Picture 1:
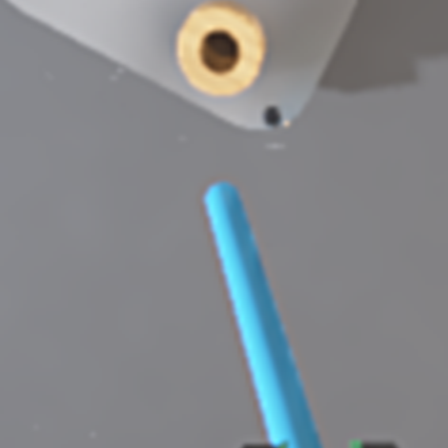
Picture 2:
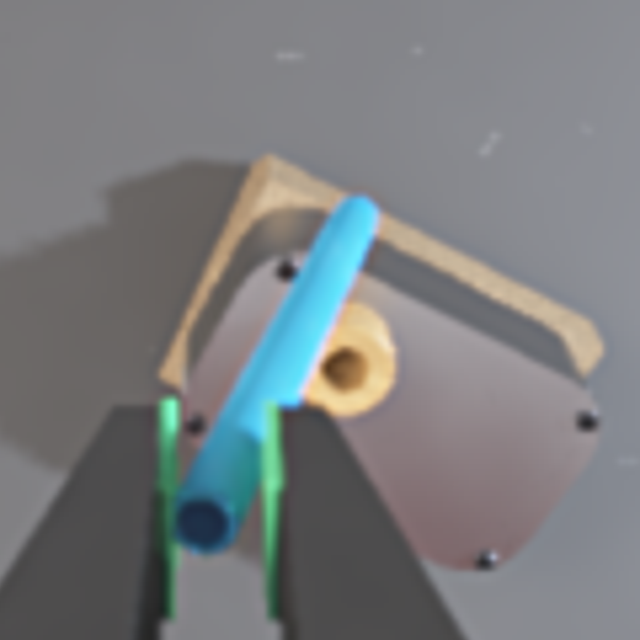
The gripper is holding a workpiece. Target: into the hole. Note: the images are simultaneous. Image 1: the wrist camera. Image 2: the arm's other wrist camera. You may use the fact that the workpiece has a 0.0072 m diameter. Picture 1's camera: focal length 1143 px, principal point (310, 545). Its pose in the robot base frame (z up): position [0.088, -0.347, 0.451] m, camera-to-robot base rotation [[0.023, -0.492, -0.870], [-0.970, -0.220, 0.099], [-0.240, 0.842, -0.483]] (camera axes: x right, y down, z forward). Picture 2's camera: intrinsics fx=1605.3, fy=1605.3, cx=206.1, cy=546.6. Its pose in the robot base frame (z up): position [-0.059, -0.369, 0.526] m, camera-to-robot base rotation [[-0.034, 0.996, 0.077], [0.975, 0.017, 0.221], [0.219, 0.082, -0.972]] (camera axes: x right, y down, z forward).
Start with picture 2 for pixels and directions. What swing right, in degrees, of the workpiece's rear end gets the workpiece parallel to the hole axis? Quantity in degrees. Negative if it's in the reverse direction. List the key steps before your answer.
Leading end at (354, 218)
50 mm back along its center line: (311, 304)
If it were straight, that would be at (379, 345)
The difference has a component of 59.8 px left
At about 7.33 px/mm, that's 59.8 / 7.33 = 8.2 mm
Its rear end leans asin(8.2 / 50) = 9° that way, so its leading end points right
Final answer: +9
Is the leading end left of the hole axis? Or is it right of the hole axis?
right
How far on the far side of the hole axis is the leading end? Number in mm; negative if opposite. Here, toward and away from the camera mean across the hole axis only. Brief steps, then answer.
Leading end at (354, 218), hole at (344, 370)
Gap along the axis ≈ 3.7 mm
Pushed straight in, it lands at (353, 210)
Its miss has a component of 156.5 px closer to the camera
Scale that way ≈ 5.43 px/mm
Offset = 156.5 / 5.43 = 28.8 mm
Final answer: -28.8
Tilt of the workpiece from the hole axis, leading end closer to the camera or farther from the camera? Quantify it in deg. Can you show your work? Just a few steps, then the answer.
Leading end at (354, 218)
50 mm back along its center line: (311, 304)
If it were straight, that would be at (379, 345)
The difference has a component of 48.1 px closer to the camera
At about 6.7 px/mm, that's 48.1 / 6.7 = 7.2 mm
Its rear end leans asin(7.2 / 50) = 8° that way, so its leading end points farther from the camera
Final answer: farther, 8°
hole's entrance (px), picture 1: (219, 51)
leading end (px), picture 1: (223, 198)
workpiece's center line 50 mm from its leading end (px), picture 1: (255, 305)
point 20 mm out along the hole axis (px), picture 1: (211, 71)
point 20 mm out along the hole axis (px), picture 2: (352, 422)
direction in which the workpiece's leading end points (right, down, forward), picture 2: [0.20, -0.42, 0.89]
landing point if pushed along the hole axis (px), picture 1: (225, 193)
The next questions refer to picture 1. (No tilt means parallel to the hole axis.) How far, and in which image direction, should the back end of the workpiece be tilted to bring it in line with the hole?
11° to the left
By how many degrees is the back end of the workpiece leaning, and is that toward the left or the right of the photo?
11°, toward the right.
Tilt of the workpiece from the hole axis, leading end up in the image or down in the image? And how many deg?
up, 6°
